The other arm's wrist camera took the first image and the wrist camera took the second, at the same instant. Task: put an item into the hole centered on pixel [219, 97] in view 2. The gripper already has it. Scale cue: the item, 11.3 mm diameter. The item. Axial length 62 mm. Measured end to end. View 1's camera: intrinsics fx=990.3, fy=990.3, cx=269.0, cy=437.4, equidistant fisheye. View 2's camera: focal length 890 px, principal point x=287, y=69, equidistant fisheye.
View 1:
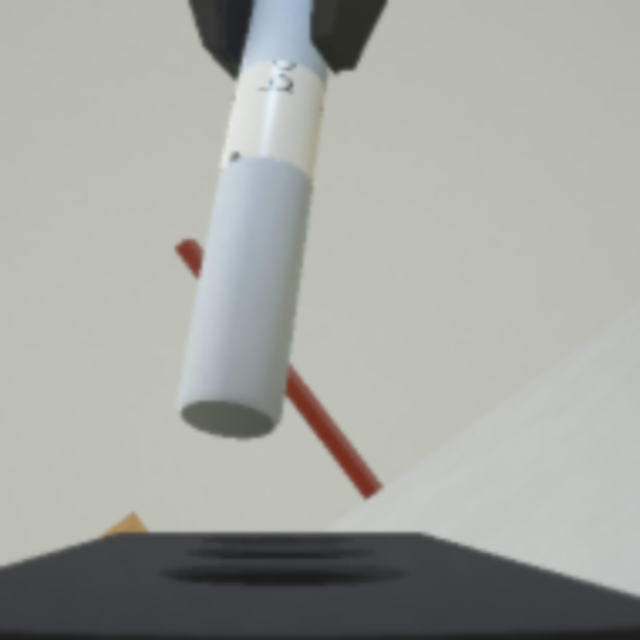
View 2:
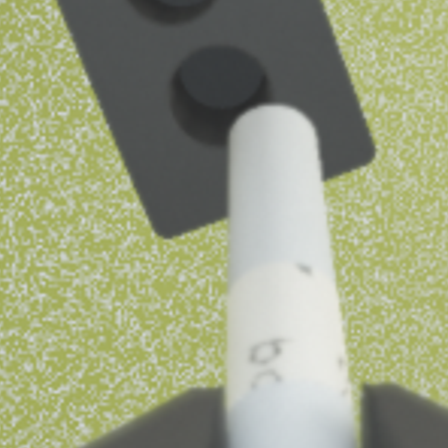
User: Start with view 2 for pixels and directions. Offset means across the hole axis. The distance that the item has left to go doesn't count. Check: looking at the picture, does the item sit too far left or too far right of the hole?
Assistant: Too far right
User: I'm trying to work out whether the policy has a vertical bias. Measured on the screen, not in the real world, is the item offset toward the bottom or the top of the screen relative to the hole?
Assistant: Bottom
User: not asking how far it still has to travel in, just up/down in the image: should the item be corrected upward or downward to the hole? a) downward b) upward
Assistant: b
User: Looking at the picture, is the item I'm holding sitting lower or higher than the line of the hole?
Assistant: lower
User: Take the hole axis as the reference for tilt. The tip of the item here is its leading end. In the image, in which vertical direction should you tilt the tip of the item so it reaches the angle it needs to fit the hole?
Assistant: Down
